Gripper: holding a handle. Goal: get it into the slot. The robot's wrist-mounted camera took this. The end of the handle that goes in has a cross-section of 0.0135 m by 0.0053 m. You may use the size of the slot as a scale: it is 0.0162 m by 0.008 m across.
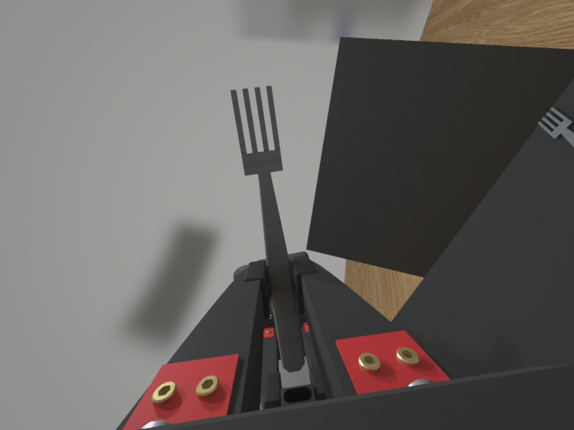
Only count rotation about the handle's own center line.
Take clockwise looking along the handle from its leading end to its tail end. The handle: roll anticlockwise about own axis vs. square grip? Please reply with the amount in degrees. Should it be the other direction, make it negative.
-0.1
